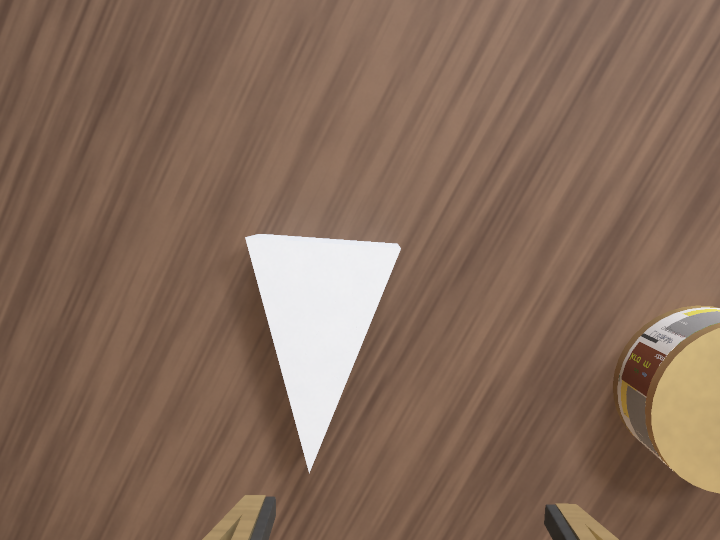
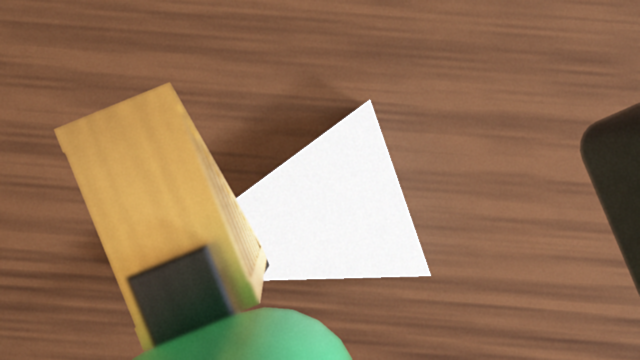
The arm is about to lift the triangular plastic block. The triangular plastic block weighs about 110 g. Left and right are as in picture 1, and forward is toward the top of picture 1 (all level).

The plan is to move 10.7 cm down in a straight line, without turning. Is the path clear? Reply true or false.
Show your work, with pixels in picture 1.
Path of the gripper's tip: (409, 509) to (390, 357)
Height above the table: 14.7 cm to 4.0 cm
Nothing is in the way.
Answer: true
